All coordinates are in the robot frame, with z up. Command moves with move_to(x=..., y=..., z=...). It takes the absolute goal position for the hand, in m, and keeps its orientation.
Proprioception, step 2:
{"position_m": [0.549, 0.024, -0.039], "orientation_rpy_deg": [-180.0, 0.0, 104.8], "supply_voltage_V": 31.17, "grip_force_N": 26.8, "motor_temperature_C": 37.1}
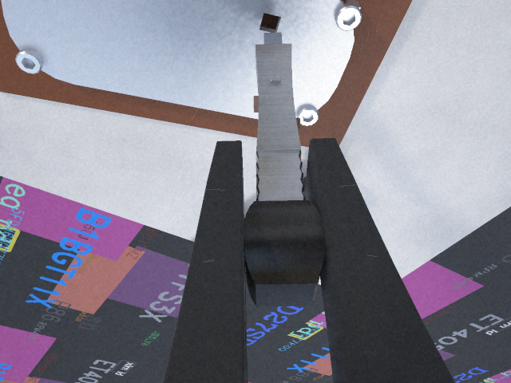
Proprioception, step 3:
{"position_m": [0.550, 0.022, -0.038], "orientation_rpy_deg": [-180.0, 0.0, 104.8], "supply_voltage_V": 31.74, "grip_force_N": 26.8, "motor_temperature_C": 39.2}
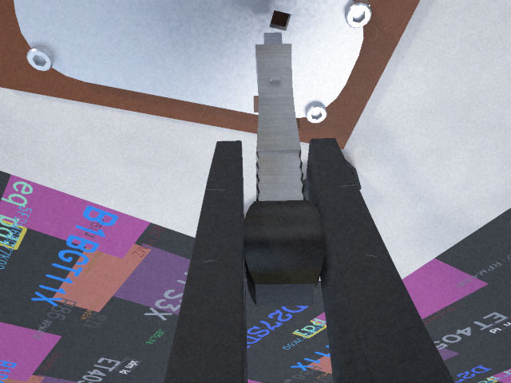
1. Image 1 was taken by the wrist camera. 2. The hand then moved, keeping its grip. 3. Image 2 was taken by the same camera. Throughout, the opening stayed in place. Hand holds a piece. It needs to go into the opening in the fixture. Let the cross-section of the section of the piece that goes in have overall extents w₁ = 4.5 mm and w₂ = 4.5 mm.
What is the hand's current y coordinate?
0.022
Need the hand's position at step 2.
[0.549, 0.024, -0.039]
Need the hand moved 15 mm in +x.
move_to(x=0.565, y=0.022, z=-0.038)
